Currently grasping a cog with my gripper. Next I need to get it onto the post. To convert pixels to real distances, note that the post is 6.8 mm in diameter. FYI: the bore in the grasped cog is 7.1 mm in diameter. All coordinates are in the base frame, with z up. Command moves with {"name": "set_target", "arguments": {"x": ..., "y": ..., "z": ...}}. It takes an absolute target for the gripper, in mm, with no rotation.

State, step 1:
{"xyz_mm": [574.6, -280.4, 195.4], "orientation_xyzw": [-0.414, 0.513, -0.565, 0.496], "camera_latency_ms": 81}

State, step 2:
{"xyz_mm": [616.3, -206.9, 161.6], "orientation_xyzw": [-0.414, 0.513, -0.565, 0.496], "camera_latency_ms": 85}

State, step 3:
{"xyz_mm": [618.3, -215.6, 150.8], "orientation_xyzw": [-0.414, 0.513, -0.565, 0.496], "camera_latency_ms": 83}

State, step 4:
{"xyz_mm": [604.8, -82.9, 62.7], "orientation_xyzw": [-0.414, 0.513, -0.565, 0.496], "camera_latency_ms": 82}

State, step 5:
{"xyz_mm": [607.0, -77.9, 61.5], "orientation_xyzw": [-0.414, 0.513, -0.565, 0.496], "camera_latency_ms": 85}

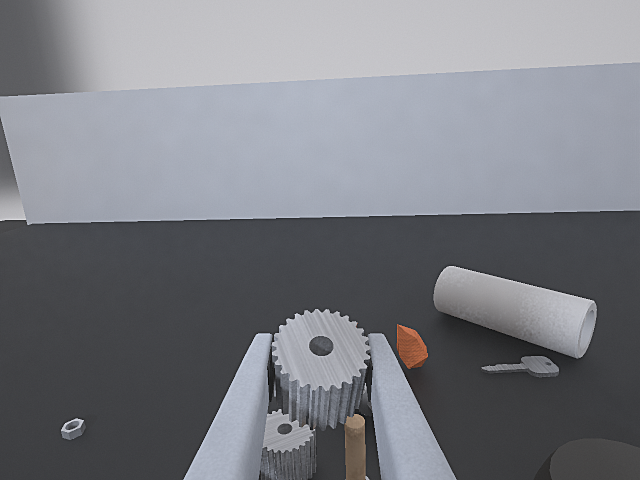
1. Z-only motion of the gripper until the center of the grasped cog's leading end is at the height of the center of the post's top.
{"name": "set_target", "arguments": {"x": 607.0, "y": -77.9, "z": 46.7}}
